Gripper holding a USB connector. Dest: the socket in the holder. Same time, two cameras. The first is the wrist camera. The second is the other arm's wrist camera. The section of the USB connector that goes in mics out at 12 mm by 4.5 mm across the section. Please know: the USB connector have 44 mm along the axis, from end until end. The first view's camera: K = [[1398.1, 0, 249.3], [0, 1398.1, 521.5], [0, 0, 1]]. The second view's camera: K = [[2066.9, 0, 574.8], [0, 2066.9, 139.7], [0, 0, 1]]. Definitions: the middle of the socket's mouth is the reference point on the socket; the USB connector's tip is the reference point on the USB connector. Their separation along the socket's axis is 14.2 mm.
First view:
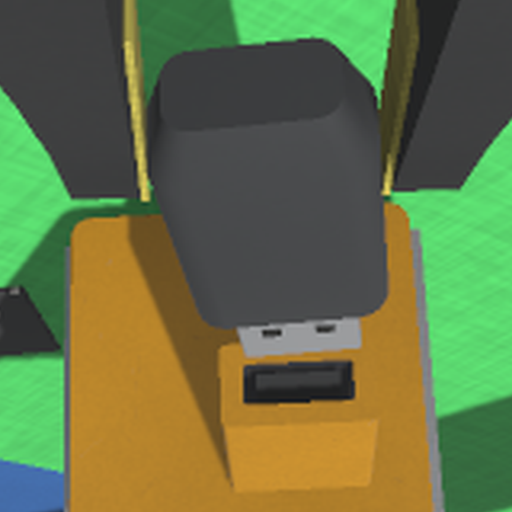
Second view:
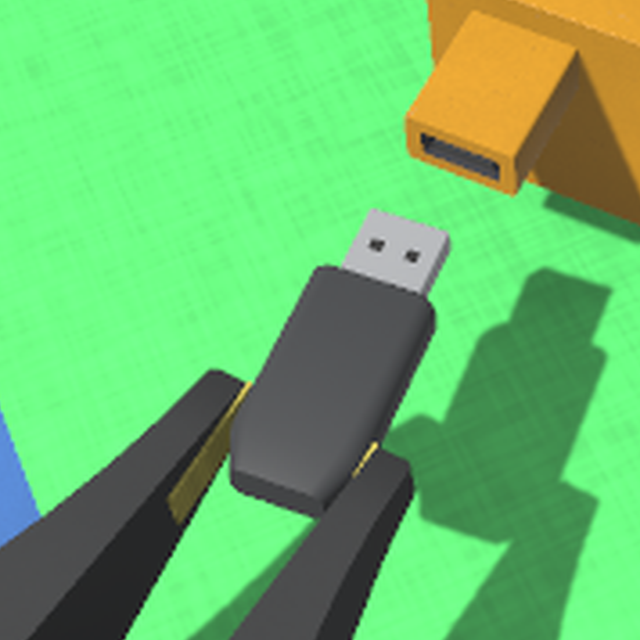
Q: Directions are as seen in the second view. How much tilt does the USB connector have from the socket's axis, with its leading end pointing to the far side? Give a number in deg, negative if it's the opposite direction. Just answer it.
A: 3
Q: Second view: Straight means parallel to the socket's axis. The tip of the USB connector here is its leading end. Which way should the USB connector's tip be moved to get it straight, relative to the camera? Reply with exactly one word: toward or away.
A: toward
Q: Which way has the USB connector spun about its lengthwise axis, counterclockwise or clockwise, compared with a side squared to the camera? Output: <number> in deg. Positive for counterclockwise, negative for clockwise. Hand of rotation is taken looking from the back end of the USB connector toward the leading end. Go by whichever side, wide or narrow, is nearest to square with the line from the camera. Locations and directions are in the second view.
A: 18
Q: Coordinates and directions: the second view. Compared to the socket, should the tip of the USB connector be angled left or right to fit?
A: Right.
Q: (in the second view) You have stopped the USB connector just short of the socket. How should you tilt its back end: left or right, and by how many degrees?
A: Left, 4°
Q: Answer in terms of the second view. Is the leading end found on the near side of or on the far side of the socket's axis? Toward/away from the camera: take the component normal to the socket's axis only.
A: near side
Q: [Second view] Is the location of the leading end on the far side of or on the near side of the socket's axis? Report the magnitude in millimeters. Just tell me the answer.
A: 0.7 mm to the near side
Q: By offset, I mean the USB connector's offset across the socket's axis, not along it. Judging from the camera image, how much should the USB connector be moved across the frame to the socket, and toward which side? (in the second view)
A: 0.7 mm toward the right
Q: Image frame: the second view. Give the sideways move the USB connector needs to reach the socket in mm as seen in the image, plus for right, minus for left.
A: +0.7 mm
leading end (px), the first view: (302, 333)
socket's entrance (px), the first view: (298, 382)
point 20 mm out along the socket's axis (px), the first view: (297, 299)
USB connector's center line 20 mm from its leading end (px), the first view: (283, 241)
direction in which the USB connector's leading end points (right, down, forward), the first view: [0.12, 0.28, 0.95]
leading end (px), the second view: (411, 227)
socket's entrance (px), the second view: (460, 157)
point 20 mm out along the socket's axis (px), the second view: (395, 264)
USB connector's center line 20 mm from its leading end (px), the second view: (353, 342)
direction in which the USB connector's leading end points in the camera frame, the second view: [0.34, -0.75, 0.57]
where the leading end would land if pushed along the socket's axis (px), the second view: (457, 152)
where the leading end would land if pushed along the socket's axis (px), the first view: (302, 389)
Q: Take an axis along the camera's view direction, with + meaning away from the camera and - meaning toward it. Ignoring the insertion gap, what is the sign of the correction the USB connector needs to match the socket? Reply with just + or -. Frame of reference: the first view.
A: +
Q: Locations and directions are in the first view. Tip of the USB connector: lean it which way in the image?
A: Left
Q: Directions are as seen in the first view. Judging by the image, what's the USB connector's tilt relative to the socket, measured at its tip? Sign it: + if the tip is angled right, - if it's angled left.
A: 5°
